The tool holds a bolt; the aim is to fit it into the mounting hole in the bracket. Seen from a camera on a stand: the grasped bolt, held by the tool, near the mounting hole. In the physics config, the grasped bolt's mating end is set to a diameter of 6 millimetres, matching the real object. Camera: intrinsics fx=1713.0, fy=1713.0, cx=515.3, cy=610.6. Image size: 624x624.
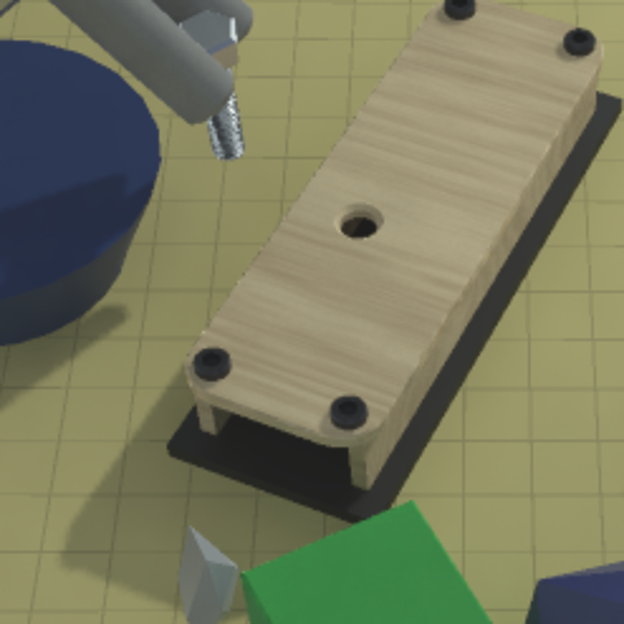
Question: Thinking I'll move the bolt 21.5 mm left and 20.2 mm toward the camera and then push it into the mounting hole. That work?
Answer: Not yet. That move goes the wrong way. Swing the bolt's top 4.2° away from the camera, pivoting on its bottom. Shift the bolt 21.5 mm right and 20.2 mm toward the camera. Then push it straight in.
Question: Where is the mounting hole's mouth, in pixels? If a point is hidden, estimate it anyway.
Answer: [358, 221]
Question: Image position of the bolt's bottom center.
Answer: [228, 149]
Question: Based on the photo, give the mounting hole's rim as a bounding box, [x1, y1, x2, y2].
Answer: [339, 207, 378, 235]
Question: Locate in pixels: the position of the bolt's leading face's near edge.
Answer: [229, 161]
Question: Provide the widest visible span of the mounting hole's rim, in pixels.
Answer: 39
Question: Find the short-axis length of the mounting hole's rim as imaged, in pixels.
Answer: 28
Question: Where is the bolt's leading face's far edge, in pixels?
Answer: [227, 137]
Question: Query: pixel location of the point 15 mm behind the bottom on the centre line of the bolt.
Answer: [217, 88]
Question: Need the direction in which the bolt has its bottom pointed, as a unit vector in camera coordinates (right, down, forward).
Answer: [-0.02, 0.47, 0.88]
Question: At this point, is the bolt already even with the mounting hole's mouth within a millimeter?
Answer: yes
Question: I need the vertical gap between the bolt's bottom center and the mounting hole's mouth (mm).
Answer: 0.9
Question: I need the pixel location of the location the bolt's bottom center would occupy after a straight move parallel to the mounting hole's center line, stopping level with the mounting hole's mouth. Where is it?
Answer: [229, 153]
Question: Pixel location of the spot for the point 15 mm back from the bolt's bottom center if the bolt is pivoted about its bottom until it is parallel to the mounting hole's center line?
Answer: [218, 83]
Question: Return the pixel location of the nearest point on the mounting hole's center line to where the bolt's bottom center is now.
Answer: [358, 217]
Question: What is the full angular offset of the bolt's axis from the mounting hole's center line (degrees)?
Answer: 4.2
